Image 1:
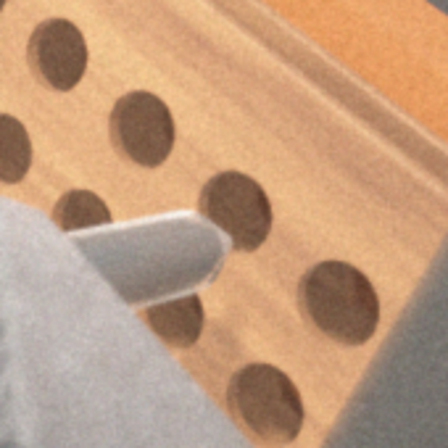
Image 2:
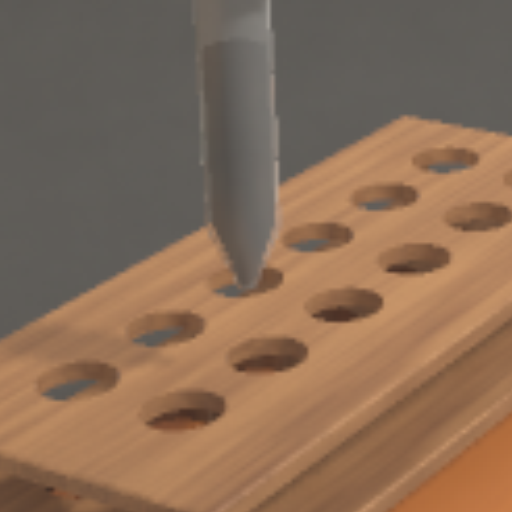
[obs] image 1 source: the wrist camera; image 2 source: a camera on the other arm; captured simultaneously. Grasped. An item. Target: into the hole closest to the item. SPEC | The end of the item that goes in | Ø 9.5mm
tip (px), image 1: (223,242)
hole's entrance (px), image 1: (233,212)
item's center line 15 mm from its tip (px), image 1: (157,258)
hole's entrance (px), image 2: (267,354)
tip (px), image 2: (247,286)
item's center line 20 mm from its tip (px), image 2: (239,144)
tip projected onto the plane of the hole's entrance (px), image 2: (253,375)
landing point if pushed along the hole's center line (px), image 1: (274,228)

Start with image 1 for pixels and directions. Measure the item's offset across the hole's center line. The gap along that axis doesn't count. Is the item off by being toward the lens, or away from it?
Toward the lens, 5.1 mm.

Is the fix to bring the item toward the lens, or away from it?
Away from the lens, 5.1 mm.

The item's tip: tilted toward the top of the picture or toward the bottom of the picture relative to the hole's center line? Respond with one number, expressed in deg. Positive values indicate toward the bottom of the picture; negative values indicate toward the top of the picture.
+1

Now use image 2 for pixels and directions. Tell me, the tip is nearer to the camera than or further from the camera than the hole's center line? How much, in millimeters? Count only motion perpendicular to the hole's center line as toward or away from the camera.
5.7 mm nearer

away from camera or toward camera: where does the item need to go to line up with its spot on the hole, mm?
away from camera, 5.7 mm
